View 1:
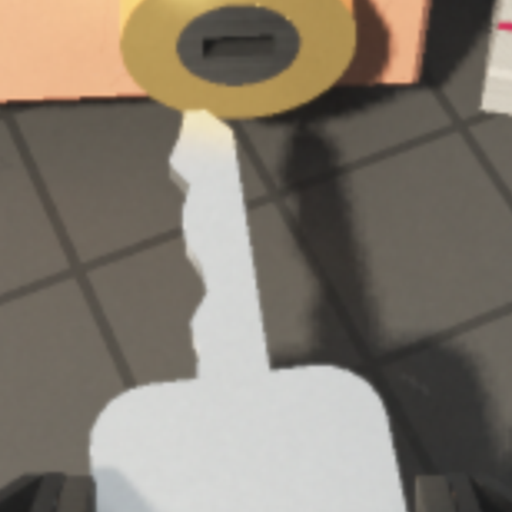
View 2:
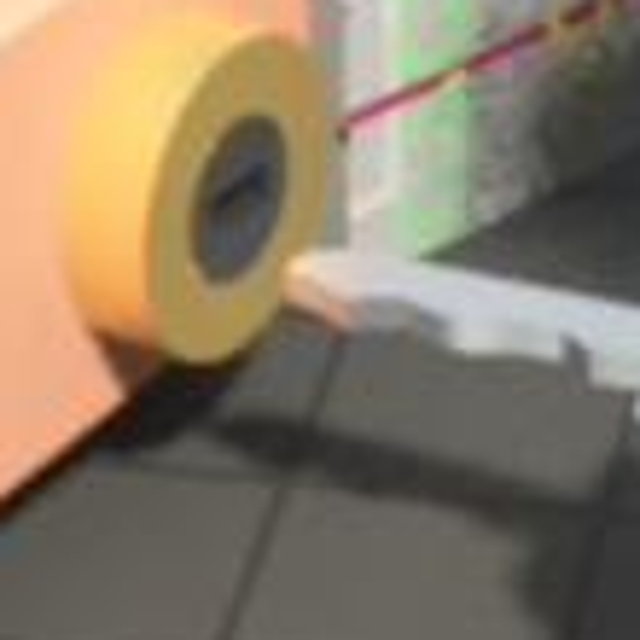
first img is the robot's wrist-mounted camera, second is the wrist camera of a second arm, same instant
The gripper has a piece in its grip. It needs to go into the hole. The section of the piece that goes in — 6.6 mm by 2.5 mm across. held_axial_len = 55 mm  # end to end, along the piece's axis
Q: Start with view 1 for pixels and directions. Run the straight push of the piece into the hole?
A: Not yet. Tilt the piece's rear end 4° left and 3° away from the camera, pivoting on its tip. Move the piece 5 mm right and 2 mm toward the camera. Then push it straight in.
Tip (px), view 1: [195, 119]
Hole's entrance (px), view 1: [238, 46]
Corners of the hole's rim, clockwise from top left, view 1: [202, 37], [274, 34], [274, 54], [203, 57]
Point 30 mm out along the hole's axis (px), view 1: [255, 302]
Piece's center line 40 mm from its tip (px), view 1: [245, 484]
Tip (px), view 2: [293, 277]
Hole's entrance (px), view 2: [239, 199]
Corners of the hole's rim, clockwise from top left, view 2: [209, 201], [266, 158], [267, 196], [211, 240]
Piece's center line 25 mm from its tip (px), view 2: [615, 347]
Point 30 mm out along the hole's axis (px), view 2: [602, 314]
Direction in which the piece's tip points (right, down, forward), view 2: [-0.87, -0.26, 0.41]
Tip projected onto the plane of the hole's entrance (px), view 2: [202, 247]
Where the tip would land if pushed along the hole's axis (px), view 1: [193, 58]

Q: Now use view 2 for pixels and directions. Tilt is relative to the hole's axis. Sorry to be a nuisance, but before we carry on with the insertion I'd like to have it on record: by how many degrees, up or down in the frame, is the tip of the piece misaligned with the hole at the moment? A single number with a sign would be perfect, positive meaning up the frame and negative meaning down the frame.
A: -5°

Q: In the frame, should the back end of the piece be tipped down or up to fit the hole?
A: down
